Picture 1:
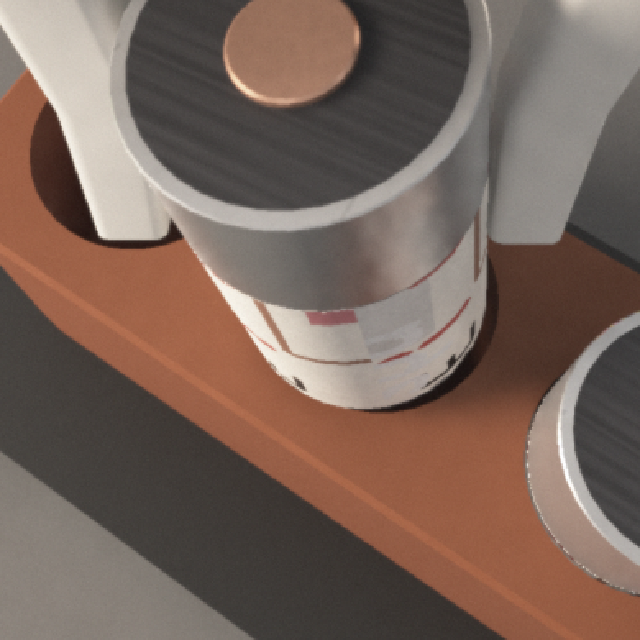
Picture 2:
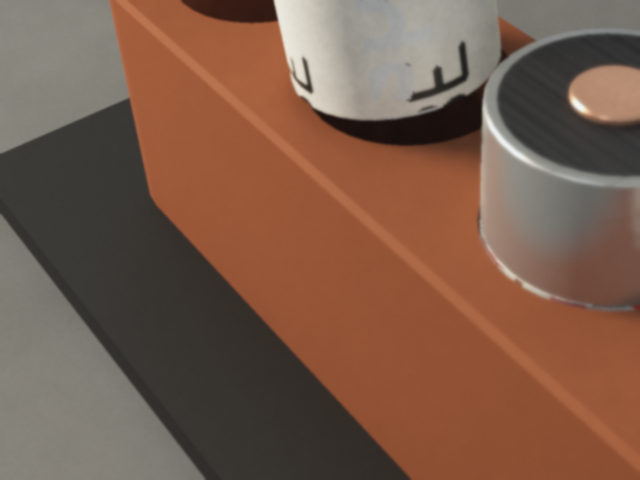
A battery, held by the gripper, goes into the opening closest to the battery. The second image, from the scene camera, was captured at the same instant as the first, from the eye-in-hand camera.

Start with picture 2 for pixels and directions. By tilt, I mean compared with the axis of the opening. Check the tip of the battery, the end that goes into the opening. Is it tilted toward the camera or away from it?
Toward the camera
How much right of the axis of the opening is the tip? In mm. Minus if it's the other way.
-2.2
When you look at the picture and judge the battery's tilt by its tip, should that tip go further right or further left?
The tip should go further left.
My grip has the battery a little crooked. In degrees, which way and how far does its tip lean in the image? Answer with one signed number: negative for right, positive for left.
-6.3°
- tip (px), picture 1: x=364, y=293
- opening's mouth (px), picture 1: x=378, y=295
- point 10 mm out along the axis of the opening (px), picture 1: x=381, y=272
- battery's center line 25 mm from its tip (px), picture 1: x=343, y=220
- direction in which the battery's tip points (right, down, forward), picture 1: [0.19, 0.34, 0.92]
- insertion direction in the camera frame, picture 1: [0.06, 0.32, 0.95]
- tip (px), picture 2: x=395, y=62
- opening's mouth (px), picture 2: x=410, y=79
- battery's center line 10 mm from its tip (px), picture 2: x=386, y=6
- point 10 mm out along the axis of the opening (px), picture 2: x=408, y=26
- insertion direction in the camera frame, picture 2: [0.07, 0.73, 0.68]
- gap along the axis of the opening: 3.4 mm
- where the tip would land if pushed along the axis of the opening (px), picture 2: x=396, y=79
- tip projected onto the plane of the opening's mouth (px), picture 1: x=364, y=300
